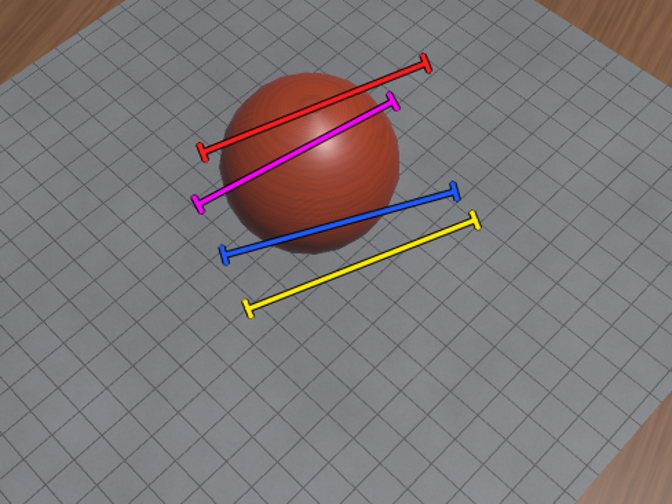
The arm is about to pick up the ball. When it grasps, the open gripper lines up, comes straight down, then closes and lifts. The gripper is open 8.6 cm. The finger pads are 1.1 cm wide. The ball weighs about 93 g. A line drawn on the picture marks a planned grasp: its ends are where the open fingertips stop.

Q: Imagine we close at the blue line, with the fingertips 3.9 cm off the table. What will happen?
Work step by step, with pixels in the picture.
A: Open fingertips: (224, 255) and (454, 191)
Way in: clear.
The fingers overlap it by 1.6 cm from their tips.
They meet a corner or a slope.
That's too steep for friction to hold.
Answer: It slips out as the fingers close.
